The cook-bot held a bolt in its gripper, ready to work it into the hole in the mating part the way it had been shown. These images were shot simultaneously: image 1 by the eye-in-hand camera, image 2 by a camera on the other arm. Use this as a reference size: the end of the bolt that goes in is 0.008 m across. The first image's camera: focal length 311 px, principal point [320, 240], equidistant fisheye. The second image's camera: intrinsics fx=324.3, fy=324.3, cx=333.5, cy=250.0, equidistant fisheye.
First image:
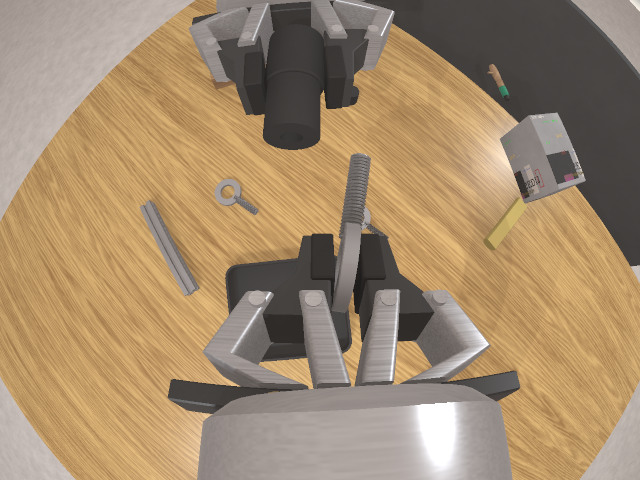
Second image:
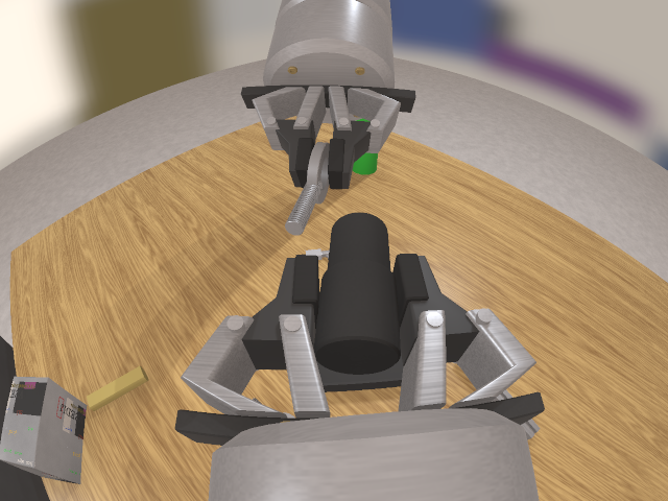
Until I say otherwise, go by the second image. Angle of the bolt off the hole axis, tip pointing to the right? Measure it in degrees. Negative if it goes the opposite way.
-9

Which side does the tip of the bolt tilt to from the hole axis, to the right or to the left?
left

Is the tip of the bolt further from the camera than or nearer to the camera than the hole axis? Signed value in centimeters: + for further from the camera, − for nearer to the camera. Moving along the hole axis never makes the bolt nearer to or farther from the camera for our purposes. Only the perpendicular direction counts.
0.68

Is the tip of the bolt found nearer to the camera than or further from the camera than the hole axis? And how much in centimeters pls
0.68 cm further

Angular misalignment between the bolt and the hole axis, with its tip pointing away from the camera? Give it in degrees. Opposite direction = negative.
2

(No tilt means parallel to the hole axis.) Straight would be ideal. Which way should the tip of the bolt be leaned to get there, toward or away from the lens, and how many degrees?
Toward the lens, 2°
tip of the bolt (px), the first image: [360, 157]
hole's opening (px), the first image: [291, 137]
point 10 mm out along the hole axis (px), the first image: [290, 162]
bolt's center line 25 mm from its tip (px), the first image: [351, 221]
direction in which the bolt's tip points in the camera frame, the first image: [0.16, -0.97, 0.18]
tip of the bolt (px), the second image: [293, 228]
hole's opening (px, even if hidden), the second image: [359, 234]
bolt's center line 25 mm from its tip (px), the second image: [311, 192]
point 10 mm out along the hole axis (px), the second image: [359, 217]
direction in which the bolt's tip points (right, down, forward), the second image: [-0.22, 0.71, -0.67]
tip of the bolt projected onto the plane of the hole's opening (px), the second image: [291, 239]
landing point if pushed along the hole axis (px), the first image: [360, 143]

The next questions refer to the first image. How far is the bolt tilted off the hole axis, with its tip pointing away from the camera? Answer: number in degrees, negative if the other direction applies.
1
